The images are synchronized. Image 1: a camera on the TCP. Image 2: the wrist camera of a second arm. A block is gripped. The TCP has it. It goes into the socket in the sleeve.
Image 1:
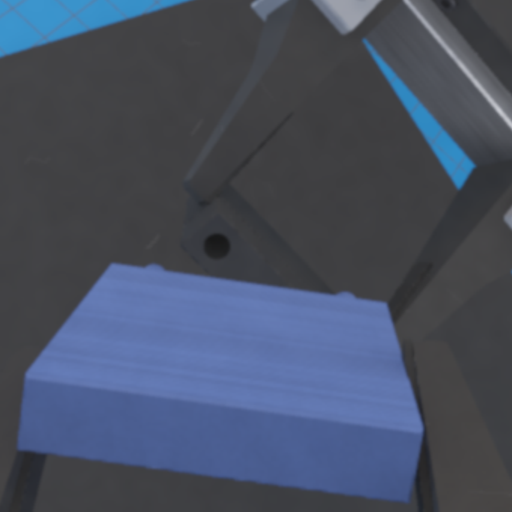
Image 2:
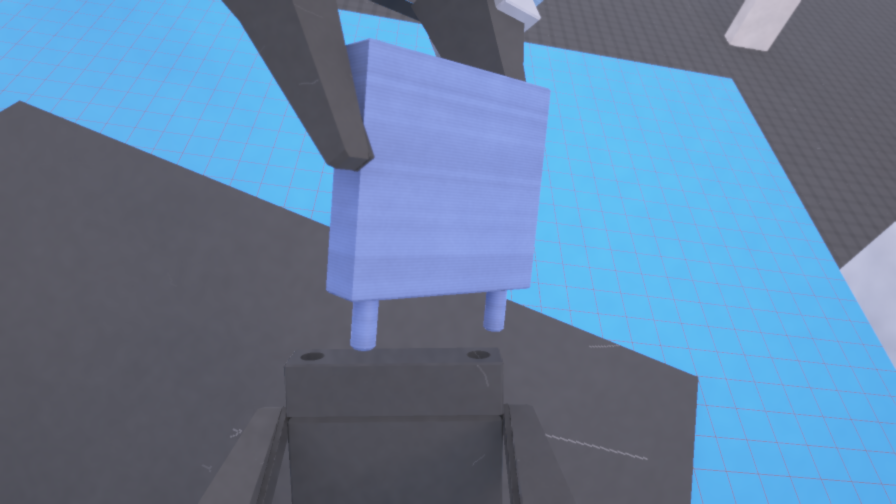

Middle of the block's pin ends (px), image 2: (434, 337)
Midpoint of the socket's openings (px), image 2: (395, 355)
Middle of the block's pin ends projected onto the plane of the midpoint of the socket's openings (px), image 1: (249, 282)
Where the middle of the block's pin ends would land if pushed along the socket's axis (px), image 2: (434, 354)
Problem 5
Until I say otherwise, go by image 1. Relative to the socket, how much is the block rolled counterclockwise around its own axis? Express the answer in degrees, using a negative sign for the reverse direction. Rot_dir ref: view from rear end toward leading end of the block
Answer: 39
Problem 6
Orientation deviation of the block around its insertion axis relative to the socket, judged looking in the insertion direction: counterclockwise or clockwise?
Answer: counterclockwise
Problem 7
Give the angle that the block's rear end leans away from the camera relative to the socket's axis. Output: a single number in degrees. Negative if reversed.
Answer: -3
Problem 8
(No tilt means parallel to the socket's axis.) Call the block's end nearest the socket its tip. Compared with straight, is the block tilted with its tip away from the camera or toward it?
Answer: It's tilted with its tip away from the camera.
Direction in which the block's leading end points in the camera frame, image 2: [-0.09, 0.99, 0.11]
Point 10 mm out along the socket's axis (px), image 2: (394, 310)
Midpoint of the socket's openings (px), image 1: (280, 310)
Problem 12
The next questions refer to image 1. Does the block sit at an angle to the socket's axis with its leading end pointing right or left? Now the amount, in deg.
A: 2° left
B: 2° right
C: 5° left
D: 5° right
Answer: D
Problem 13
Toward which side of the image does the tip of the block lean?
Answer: Right
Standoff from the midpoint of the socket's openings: 3.7 mm
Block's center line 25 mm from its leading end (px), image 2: (444, 221)
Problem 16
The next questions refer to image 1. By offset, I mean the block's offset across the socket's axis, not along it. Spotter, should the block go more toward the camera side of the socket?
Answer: No
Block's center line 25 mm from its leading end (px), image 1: (239, 341)
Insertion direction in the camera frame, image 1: [-0.11, -0.17, 0.98]
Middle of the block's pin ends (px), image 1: (249, 289)
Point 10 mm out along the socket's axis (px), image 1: (284, 332)
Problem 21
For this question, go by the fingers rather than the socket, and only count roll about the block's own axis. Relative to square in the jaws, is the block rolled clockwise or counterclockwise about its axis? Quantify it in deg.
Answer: 9° clockwise
